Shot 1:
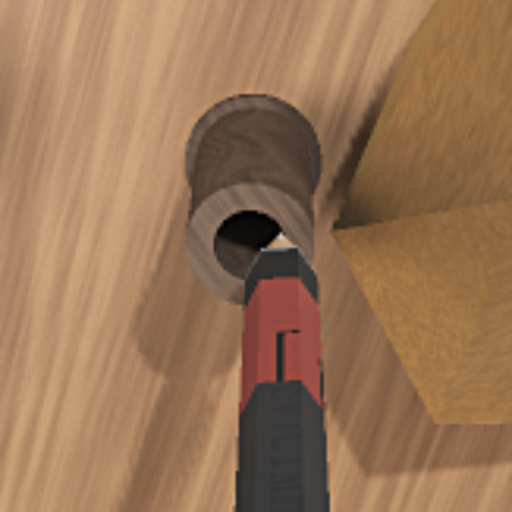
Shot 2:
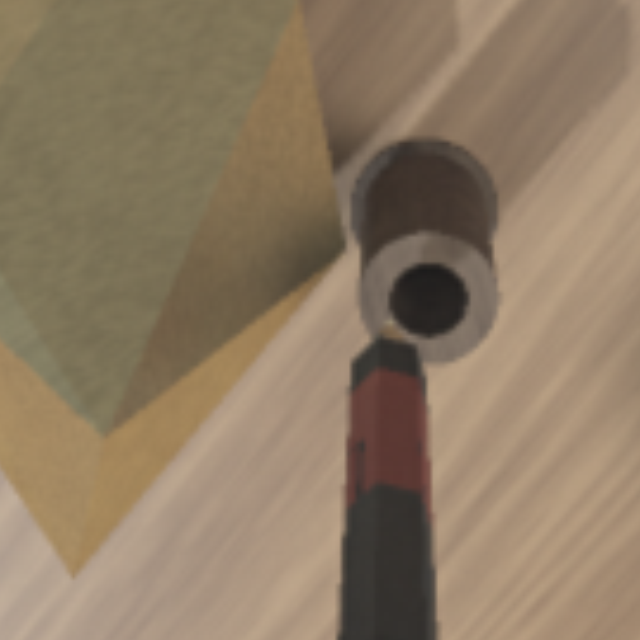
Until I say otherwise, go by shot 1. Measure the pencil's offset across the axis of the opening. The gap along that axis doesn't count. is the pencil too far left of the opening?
no
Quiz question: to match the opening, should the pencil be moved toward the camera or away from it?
Away from it
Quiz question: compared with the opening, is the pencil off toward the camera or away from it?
Toward it
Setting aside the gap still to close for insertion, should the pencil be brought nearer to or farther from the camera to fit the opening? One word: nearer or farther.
farther
